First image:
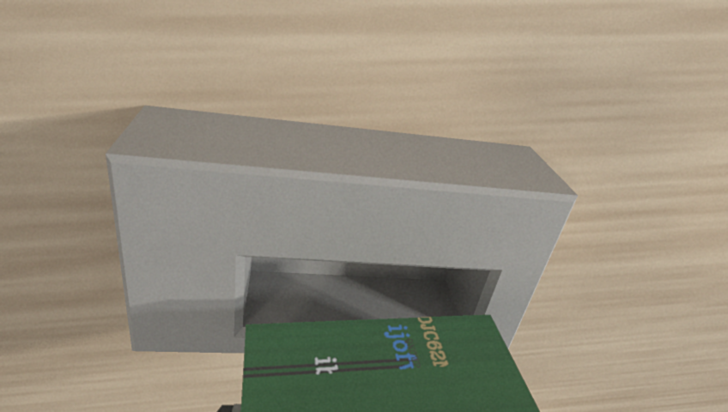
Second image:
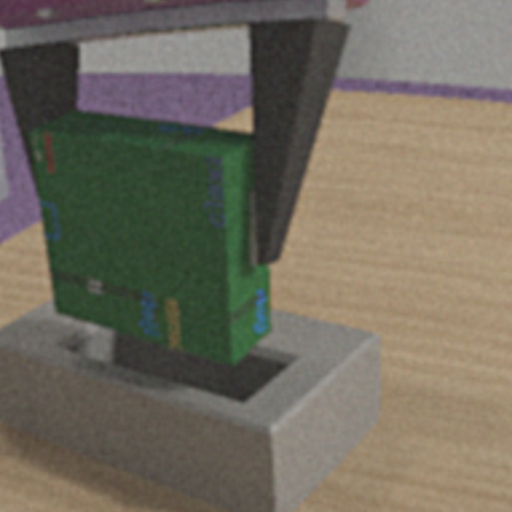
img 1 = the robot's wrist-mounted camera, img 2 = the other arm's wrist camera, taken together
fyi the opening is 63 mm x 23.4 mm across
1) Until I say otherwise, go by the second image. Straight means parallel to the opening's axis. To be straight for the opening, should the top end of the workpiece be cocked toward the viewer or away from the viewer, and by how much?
Away from the viewer, 3°
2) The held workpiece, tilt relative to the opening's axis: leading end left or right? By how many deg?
Left, 1 degree
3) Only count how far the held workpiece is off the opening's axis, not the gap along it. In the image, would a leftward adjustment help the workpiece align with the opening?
No
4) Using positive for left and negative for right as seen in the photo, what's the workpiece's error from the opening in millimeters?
+3 mm
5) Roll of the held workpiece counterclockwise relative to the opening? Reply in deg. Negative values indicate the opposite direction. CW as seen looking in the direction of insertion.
+3
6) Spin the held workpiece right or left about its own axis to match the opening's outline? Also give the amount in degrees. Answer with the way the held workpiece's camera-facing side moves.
Left, 3 degrees
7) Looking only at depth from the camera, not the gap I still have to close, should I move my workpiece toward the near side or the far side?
Toward the far side.
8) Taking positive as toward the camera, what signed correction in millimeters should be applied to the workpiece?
-3 mm
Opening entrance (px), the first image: (367, 304)
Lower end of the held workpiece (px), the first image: (369, 345)
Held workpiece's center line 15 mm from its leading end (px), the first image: (381, 400)
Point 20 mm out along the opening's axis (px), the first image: (377, 366)
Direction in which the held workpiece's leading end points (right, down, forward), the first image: [-0.16, -0.55, 0.82]
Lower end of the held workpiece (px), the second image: (159, 322)
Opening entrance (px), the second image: (172, 350)
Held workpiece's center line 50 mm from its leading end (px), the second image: (143, 143)
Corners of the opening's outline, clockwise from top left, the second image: (63, 344), (116, 312), (291, 357), (242, 398)
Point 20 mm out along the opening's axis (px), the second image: (164, 284)
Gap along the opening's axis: 11 mm
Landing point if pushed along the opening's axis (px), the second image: (163, 356)
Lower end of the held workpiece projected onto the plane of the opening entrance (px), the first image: (364, 315)
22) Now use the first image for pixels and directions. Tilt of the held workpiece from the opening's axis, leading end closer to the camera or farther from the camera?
Closer
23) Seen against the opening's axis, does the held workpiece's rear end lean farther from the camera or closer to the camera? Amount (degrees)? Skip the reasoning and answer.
Farther, 3 degrees
